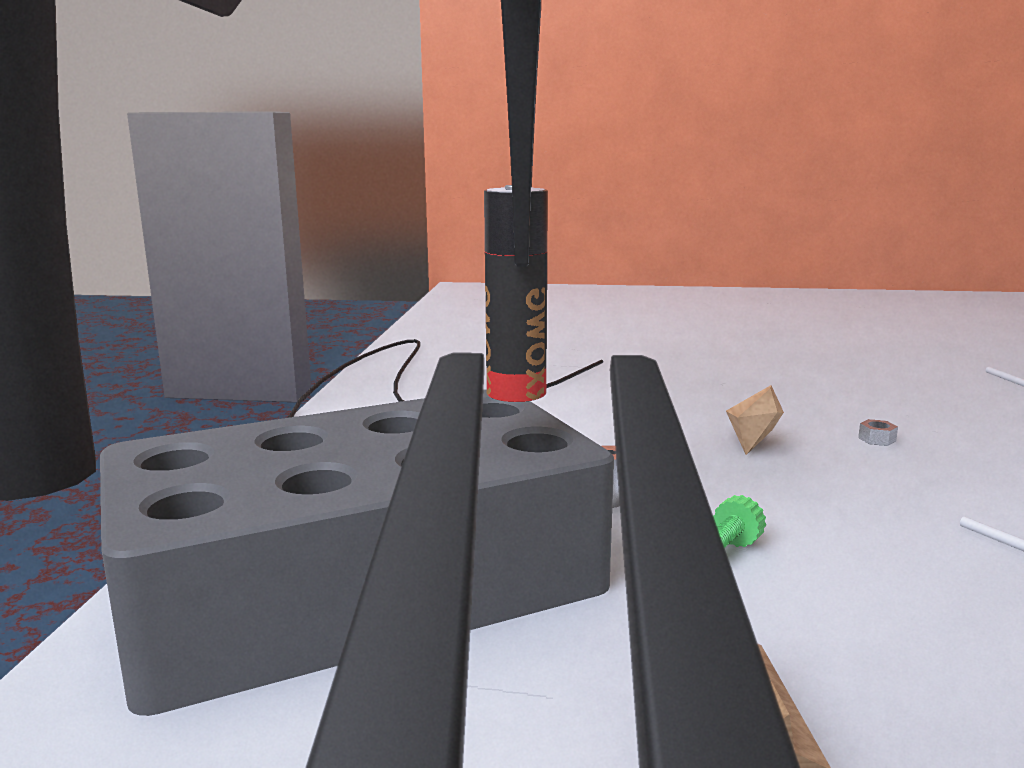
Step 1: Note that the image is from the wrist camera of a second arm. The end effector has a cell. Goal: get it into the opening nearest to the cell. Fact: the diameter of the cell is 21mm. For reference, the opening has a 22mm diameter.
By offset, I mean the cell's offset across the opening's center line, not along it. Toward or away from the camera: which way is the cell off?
Toward the camera

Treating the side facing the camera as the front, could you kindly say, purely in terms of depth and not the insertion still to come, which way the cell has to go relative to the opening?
Toward the back

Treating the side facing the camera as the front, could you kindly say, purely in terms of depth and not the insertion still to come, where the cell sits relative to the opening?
In front of it

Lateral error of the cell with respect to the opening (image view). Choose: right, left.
Left

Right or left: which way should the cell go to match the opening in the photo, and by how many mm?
Right, 7.4 mm

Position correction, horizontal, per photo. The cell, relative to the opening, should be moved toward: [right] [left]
Right
